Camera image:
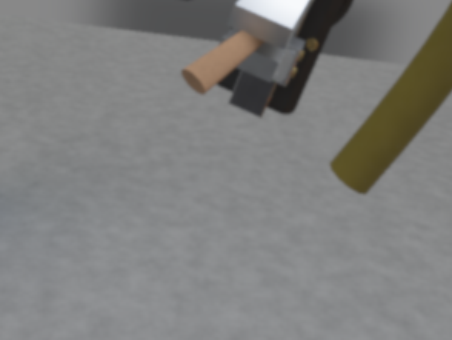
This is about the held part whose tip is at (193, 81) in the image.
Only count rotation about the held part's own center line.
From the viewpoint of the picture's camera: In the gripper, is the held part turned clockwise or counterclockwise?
Clockwise

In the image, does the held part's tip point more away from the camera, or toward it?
Toward
